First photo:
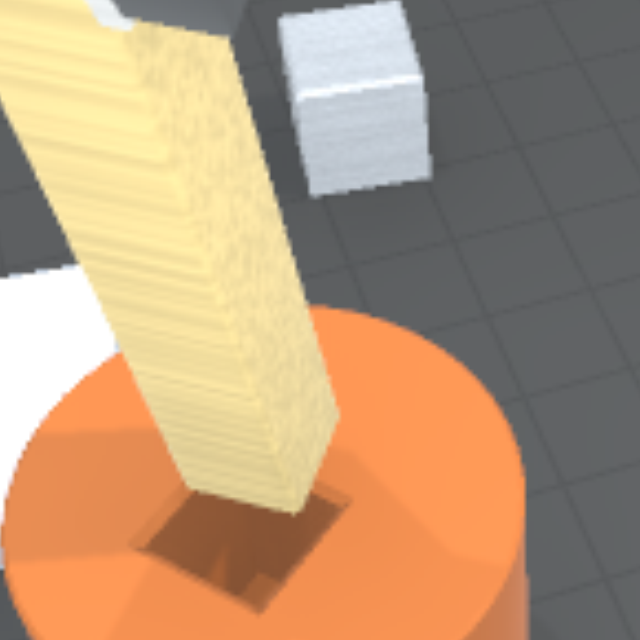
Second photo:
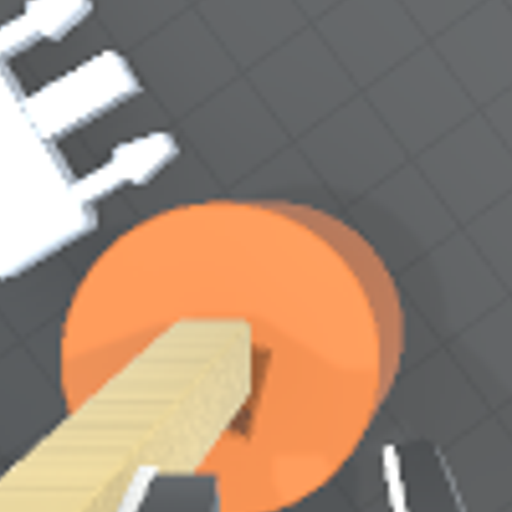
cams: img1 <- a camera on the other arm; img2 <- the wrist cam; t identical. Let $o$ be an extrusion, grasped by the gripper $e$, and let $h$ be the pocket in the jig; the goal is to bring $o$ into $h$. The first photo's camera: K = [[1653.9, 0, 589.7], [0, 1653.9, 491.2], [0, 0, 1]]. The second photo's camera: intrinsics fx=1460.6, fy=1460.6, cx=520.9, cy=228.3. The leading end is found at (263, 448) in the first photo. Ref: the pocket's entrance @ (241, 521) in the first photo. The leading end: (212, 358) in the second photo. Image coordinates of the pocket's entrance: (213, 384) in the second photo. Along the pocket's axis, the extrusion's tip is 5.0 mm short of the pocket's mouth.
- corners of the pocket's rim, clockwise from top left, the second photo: (181, 333), (265, 353), (244, 436), (161, 415)
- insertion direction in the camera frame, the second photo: [-0.01, -0.02, 1.00]

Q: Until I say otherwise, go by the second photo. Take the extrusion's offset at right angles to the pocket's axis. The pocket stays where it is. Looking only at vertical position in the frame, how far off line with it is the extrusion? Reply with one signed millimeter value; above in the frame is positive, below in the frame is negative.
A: +4.1 mm

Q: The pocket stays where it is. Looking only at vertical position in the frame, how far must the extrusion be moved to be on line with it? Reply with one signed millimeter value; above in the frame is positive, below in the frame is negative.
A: -4.1 mm
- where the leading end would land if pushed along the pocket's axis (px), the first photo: (271, 484)
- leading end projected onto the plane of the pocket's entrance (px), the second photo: (220, 354)
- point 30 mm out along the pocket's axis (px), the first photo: (177, 269)

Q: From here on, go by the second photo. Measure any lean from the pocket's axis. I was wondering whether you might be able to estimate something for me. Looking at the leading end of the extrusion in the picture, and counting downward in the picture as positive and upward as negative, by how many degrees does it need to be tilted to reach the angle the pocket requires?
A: +7°

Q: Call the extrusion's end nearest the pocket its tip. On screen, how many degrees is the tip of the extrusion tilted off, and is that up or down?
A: 7°, up

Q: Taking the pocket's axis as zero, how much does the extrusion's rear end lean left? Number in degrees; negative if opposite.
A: +1
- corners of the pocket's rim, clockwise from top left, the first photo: (227, 444), (339, 501), (257, 603), (141, 542)
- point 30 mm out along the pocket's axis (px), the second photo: (162, 417)
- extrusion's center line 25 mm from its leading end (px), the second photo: (167, 408)
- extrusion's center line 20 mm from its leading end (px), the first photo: (208, 305)
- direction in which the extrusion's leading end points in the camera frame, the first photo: [0.02, 0.48, 0.88]

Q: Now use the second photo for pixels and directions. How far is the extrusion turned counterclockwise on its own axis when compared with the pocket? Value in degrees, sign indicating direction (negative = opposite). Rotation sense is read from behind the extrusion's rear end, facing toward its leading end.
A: +14

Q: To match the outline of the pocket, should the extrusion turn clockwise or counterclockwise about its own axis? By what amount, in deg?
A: 14° clockwise

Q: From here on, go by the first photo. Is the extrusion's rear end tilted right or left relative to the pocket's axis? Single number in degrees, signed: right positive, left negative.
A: -5

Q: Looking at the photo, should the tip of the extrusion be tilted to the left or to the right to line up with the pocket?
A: To the left.
